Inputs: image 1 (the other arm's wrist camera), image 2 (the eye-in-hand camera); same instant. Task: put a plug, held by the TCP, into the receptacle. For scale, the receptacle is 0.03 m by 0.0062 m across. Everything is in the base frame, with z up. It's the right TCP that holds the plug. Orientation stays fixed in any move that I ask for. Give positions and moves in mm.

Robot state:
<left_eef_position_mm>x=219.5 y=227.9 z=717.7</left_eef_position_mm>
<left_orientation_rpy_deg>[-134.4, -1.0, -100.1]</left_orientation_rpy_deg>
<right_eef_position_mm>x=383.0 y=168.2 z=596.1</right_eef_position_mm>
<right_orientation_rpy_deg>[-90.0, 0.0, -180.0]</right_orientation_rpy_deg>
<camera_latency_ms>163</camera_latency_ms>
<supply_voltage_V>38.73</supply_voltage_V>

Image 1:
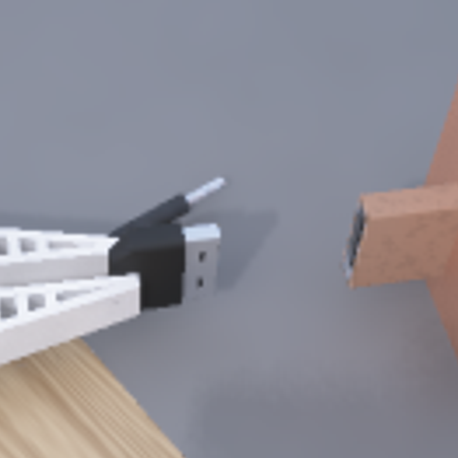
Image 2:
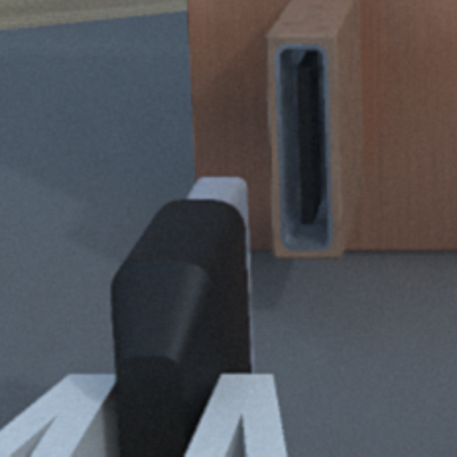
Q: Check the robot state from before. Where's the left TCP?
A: x=219.5 y=227.9 z=717.7

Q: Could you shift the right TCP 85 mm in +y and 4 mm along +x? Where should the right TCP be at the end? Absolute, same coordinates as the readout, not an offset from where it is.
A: x=387.0 y=253.2 z=596.1
